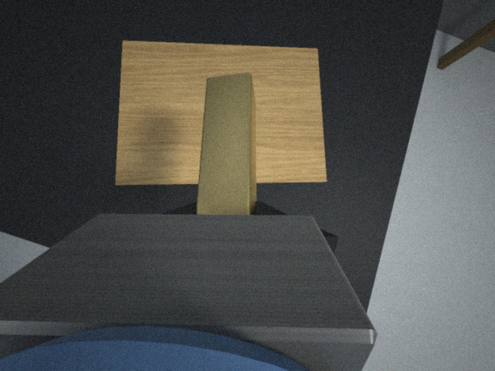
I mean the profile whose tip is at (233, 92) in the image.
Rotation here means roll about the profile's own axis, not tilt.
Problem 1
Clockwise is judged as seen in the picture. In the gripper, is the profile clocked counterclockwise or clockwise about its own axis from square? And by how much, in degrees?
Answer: Counterclockwise, 8°
